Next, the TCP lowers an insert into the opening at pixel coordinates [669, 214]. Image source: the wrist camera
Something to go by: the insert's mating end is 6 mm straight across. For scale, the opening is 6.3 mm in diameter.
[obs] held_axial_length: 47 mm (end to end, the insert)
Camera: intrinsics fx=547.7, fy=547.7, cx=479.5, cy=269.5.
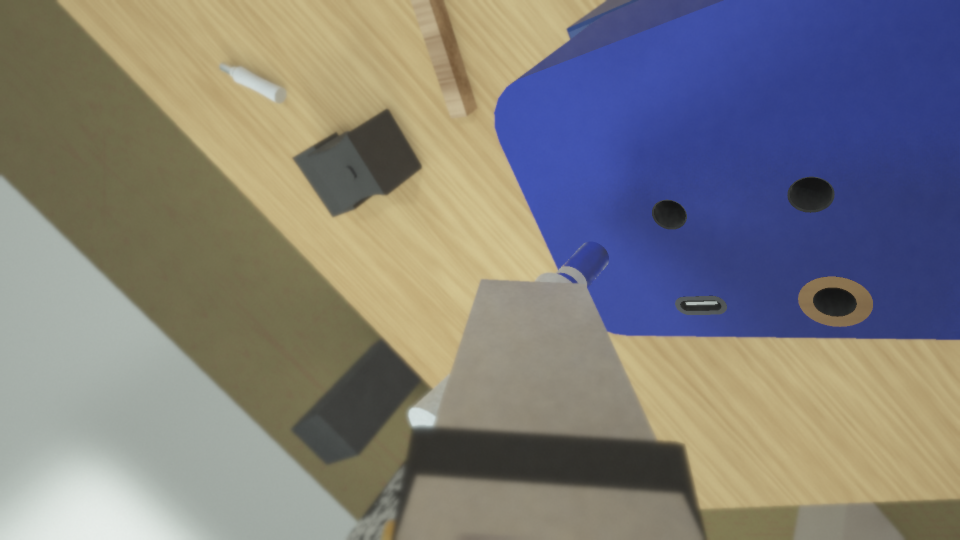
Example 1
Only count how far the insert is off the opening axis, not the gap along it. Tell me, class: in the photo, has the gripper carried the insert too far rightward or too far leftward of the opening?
It has carried it too far leftward.
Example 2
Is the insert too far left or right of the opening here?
left
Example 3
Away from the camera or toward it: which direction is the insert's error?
Away from the camera.
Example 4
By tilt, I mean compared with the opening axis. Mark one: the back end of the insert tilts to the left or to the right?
left
